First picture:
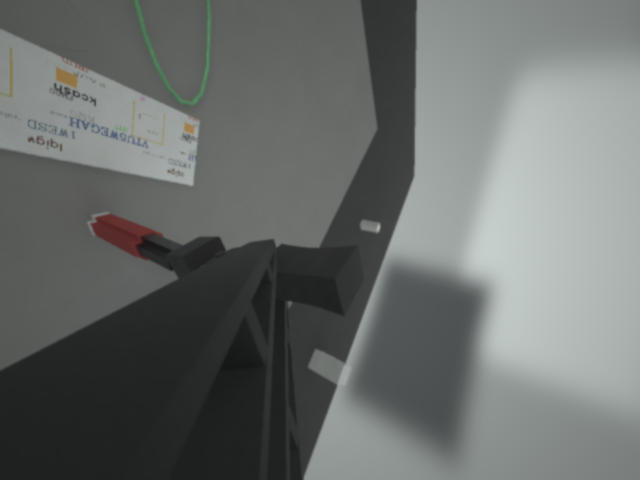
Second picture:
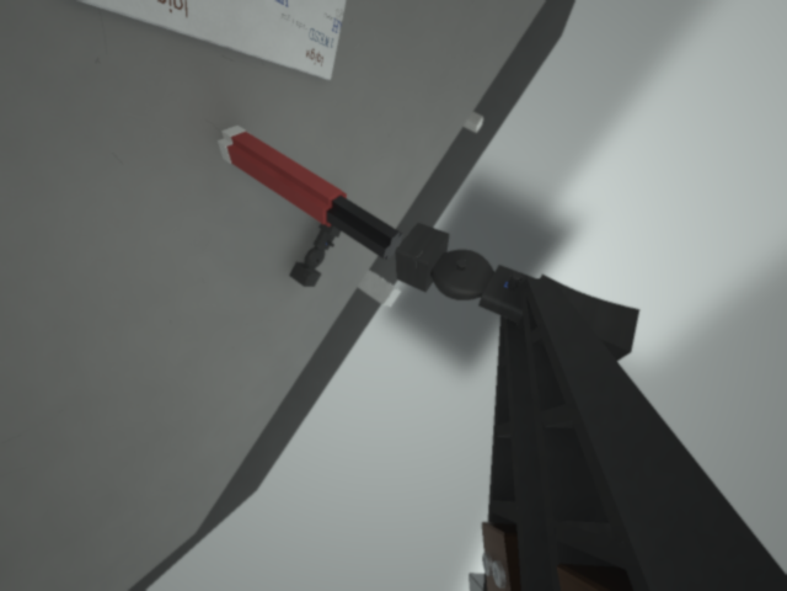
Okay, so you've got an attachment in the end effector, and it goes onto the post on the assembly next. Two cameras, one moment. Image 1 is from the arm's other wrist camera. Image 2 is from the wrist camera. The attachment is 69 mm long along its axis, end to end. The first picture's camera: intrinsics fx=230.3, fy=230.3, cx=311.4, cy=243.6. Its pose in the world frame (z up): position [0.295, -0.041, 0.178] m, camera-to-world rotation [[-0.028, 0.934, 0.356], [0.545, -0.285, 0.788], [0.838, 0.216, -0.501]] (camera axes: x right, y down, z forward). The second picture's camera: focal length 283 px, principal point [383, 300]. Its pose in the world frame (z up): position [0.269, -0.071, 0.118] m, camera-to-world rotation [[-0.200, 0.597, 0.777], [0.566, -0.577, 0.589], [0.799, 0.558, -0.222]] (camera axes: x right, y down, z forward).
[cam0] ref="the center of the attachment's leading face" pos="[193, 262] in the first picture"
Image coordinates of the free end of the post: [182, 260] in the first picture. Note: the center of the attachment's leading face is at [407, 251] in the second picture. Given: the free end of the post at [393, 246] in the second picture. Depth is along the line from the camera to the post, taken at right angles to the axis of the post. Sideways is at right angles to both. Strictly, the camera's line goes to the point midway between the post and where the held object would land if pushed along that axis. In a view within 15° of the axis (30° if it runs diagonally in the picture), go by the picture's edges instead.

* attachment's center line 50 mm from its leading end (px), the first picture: [289, 272]
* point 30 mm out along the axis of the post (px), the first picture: [230, 281]
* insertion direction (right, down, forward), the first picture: [-0.84, -0.22, 0.50]
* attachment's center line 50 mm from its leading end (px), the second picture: [550, 309]
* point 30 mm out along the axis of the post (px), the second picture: [463, 291]
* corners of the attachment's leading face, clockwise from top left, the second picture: [418, 220], [417, 252], [396, 280], [394, 250]
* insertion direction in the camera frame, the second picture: [-0.80, -0.56, 0.22]
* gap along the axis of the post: 5.3 mm
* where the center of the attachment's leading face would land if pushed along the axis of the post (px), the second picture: [395, 244]
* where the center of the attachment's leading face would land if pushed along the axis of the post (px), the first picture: [186, 258]
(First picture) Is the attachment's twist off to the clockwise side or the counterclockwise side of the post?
counterclockwise
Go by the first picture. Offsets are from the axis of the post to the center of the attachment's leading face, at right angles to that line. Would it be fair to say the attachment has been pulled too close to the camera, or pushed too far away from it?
pushed
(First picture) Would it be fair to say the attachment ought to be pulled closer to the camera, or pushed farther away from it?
pulled
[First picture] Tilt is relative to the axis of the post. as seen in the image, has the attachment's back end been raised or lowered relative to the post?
it's been raised.
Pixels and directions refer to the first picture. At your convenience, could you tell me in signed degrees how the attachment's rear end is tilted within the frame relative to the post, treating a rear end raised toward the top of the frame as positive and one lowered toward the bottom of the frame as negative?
+10°
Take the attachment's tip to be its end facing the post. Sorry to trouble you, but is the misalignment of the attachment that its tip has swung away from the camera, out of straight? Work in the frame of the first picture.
Yes
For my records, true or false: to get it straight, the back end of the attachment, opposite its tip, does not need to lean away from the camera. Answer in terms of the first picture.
False
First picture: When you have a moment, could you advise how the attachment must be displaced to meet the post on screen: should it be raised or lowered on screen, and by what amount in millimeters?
Lowered, 1.0 mm
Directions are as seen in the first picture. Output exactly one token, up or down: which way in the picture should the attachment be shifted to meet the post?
down
